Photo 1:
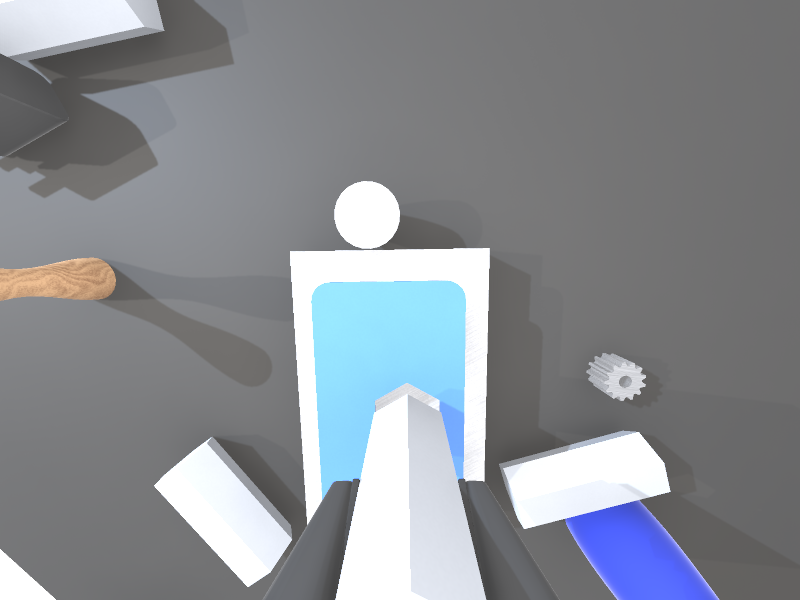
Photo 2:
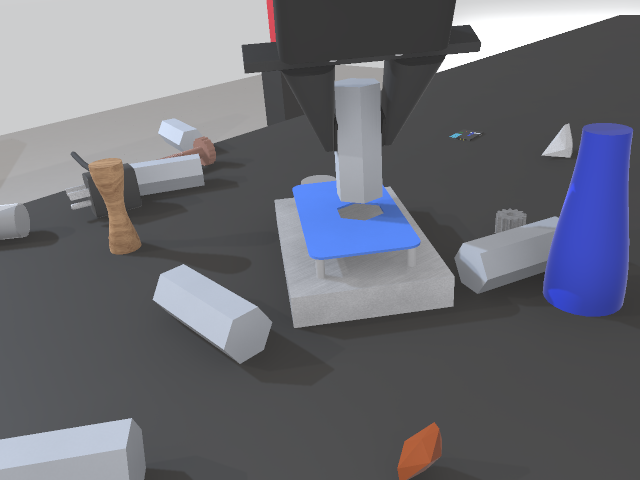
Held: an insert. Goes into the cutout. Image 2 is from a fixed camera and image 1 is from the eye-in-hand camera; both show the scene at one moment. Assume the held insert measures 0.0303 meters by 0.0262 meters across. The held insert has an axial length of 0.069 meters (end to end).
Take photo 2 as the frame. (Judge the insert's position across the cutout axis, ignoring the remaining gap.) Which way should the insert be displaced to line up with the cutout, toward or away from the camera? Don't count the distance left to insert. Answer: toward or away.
toward
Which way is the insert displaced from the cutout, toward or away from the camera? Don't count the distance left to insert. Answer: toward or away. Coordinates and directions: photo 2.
away
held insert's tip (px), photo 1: (407, 430)
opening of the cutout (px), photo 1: (407, 418)
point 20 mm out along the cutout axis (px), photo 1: (407, 447)
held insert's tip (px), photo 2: (359, 194)
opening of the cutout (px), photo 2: (360, 210)
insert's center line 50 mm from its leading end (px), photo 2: (356, 116)
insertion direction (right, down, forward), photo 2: [0.07, 0.90, 0.43]
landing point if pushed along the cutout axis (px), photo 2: (360, 210)
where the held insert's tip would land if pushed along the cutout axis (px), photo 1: (407, 416)
